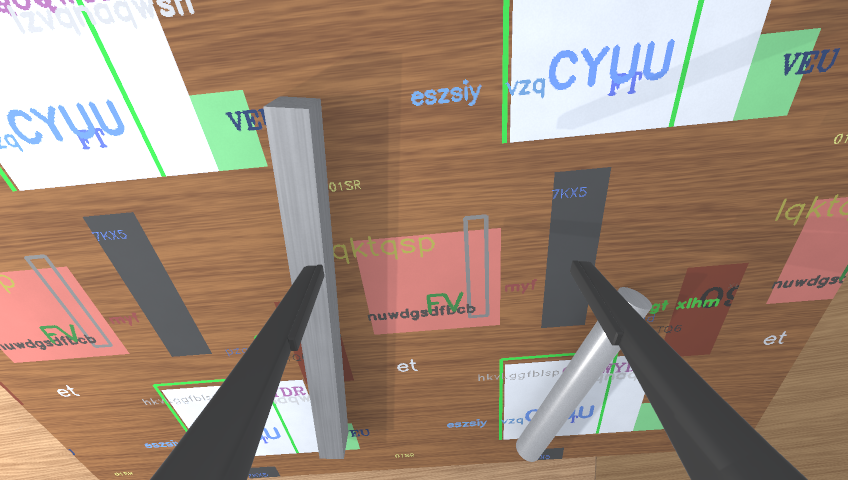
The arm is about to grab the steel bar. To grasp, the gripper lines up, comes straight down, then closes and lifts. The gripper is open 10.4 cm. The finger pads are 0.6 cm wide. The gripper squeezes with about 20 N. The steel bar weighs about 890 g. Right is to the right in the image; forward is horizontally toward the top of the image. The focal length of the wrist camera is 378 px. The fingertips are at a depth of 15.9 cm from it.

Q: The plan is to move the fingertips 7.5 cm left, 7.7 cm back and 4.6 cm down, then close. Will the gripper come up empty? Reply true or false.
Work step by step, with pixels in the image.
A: Open fingertips: (237, 326) and (402, 324)
Their height above the table: 1.3 cm
Way in: clear.
The fingers overlap it by 1.0 cm from their tips.
Width at the pads: 1.9 cm
Once gripped, the pads press on it head-on.
Weight: about 890 g
Center of mass: (320, 323), 0.0 cm horizontally from the middle of where it's gripped
The pads can hold that.
Answer: false
